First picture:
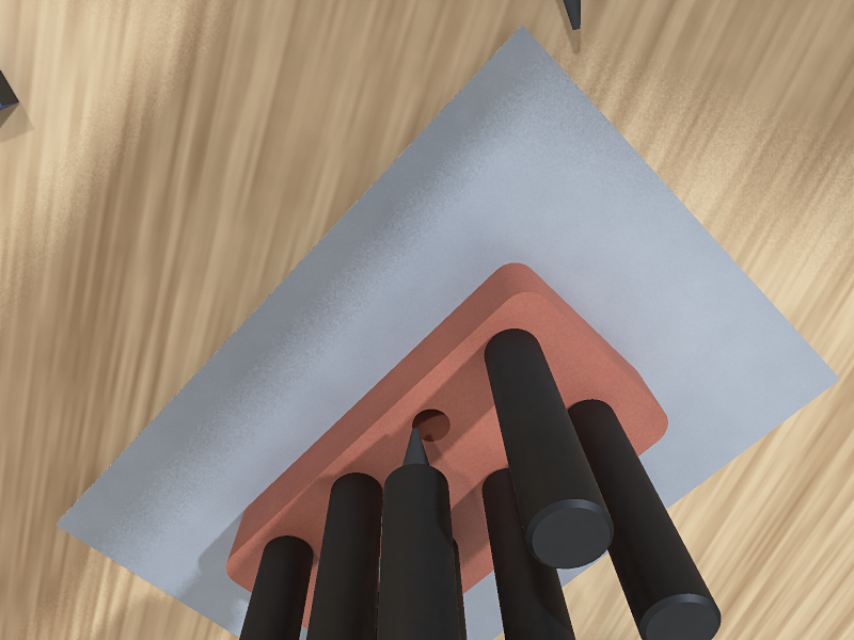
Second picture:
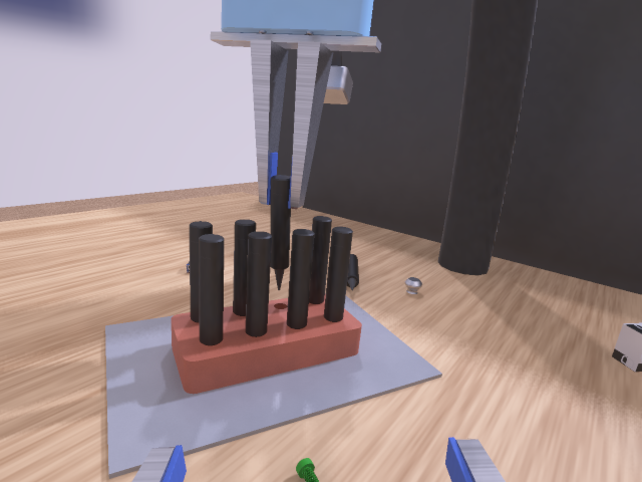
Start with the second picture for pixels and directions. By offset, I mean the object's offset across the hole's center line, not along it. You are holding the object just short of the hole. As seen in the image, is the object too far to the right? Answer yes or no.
No
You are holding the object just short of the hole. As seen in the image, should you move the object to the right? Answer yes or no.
Yes
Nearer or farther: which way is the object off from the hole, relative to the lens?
Farther
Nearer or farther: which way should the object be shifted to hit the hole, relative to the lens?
Nearer
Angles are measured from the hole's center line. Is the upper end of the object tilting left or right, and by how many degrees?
Left, 2 degrees
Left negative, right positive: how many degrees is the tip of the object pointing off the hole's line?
2°
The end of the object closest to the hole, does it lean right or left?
It leans right.
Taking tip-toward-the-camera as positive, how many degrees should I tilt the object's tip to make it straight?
4 degrees
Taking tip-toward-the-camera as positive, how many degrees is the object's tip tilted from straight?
-4 degrees
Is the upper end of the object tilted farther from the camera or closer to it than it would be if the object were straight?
closer
